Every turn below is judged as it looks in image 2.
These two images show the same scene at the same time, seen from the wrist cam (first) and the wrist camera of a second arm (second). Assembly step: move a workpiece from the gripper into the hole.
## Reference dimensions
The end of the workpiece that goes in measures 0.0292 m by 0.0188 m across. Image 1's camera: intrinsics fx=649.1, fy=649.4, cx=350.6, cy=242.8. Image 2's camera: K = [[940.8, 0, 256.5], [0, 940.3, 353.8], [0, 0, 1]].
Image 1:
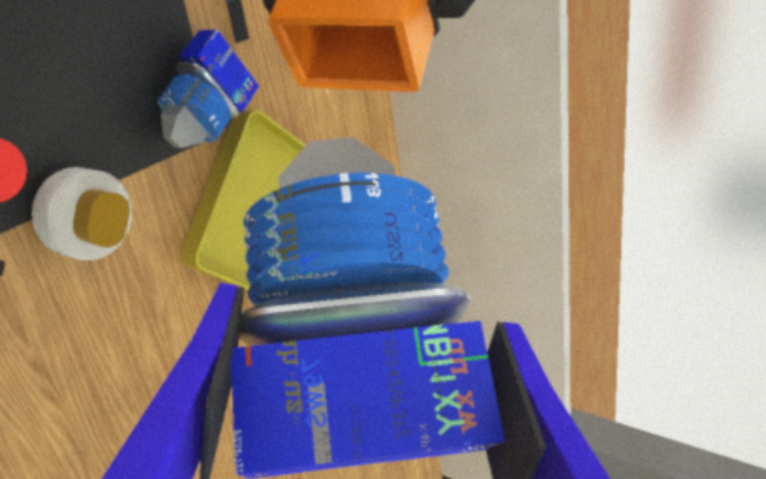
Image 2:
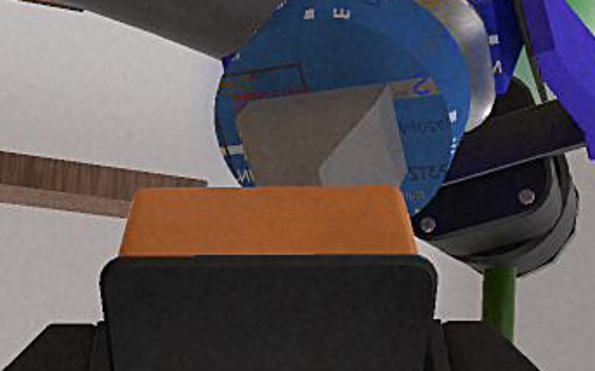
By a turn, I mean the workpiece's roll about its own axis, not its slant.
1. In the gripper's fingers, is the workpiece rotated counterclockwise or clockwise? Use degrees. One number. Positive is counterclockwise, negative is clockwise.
-7
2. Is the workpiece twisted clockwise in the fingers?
yes
